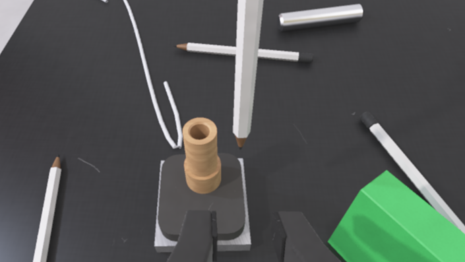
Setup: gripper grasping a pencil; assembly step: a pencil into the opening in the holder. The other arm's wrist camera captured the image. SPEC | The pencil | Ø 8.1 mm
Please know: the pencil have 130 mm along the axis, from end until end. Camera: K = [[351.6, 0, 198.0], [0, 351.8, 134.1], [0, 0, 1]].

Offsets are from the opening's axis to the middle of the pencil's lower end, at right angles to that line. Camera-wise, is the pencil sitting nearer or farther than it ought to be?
nearer
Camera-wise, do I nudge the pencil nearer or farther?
farther
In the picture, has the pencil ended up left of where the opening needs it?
No
